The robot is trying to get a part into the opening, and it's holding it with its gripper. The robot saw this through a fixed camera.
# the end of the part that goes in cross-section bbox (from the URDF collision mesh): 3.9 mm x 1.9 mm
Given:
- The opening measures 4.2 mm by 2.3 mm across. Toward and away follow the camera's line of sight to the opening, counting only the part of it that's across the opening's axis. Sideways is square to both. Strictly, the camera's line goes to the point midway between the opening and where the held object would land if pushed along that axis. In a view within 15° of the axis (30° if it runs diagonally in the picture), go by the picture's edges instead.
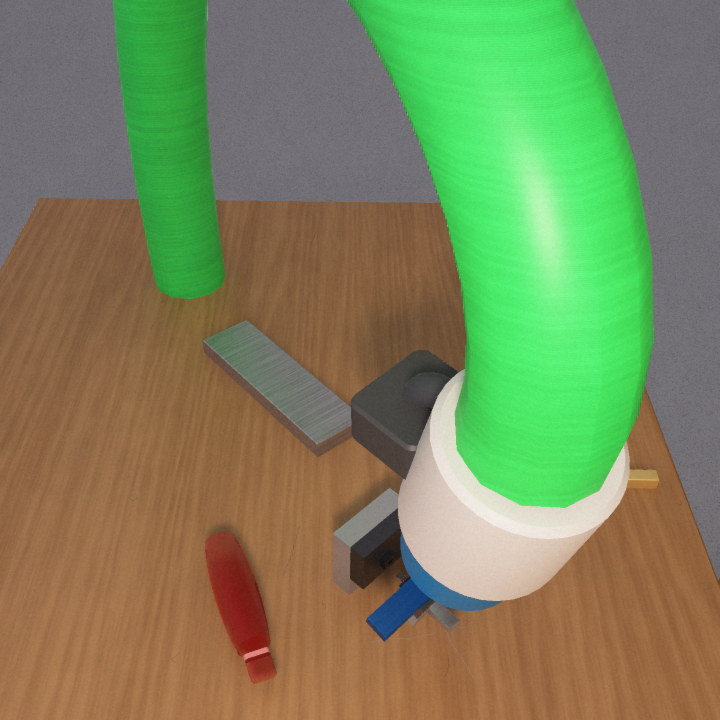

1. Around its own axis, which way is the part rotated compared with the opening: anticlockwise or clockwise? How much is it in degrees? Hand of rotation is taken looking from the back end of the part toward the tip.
Can't tell exactly from this view: somewhere between 20° clockwise and 45° anticlockwise. I'd look again from closer, or from another side.
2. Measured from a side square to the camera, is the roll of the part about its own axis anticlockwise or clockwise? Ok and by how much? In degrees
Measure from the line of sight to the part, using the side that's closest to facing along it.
Unclear from this view: probably between 43° clockwise and 23° anticlockwise. I'd look again from closer, or from another side.
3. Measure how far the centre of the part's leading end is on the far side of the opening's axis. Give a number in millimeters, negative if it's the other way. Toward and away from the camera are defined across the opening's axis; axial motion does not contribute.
2.5
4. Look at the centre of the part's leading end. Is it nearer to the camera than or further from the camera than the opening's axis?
further
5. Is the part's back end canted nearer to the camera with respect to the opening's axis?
yes
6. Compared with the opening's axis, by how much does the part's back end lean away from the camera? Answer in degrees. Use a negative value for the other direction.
-13
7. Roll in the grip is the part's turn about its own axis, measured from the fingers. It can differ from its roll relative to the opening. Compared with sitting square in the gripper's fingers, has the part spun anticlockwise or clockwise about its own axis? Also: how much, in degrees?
Hard to tell from this view: probably between 46° clockwise and 19° anticlockwise. I'd look again from closer, or from another side.
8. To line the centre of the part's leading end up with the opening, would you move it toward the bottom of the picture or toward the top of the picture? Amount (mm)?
2.8 mm up
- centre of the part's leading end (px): (398, 574)
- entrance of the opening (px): (390, 561)
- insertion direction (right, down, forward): [-0.72, -0.46, 0.52]
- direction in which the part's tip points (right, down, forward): [-0.58, -0.40, 0.71]
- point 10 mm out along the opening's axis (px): (403, 572)
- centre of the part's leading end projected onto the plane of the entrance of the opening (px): (388, 566)
